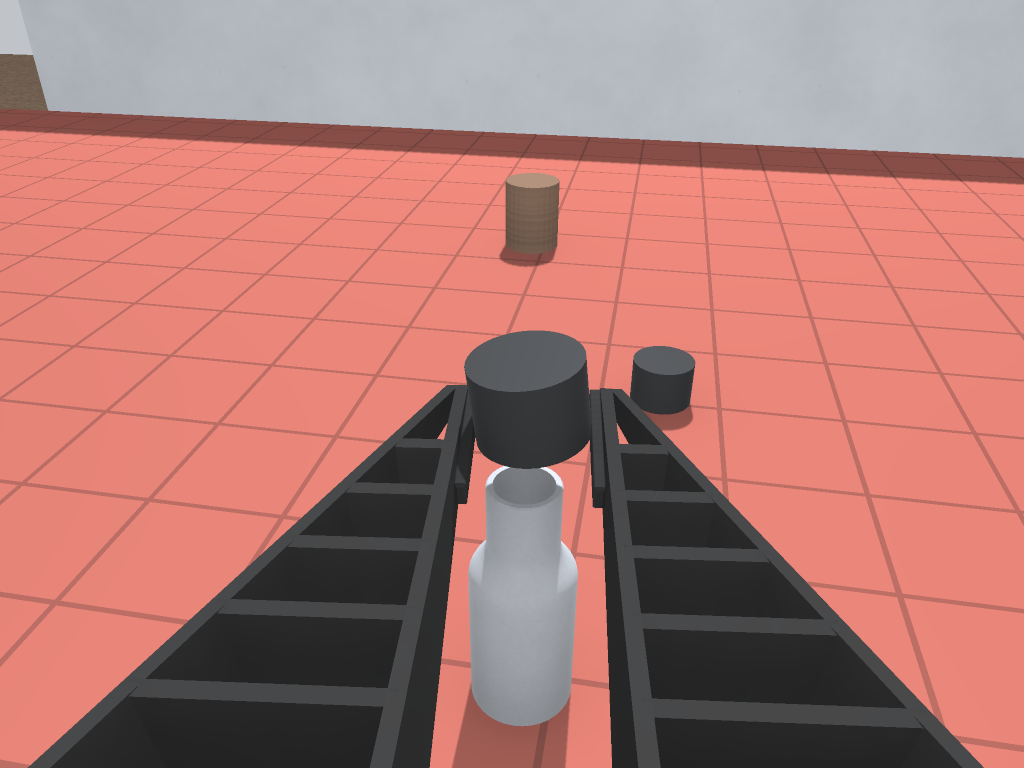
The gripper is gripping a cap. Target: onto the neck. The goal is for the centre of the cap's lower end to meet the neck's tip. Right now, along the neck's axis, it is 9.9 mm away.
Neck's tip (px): (524, 484)
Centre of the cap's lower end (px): (533, 434)
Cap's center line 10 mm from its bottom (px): (527, 380)
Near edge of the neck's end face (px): (523, 509)
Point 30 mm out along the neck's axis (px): (527, 319)
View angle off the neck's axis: 53°
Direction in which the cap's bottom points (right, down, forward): [0.11, 0.85, 0.51]
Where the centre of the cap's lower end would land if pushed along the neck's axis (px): (532, 484)
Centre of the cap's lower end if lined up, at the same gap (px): (525, 434)
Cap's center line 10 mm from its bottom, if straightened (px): (535, 379)
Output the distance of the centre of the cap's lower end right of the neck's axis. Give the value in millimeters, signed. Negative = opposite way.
+1.4
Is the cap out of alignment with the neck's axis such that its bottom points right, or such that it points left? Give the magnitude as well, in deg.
7° right
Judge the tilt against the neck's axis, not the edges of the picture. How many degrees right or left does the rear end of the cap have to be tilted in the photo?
7° right.
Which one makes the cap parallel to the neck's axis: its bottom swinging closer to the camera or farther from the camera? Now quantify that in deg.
1° closer
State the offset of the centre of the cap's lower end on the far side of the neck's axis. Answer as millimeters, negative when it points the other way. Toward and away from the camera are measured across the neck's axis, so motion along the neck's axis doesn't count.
0.0
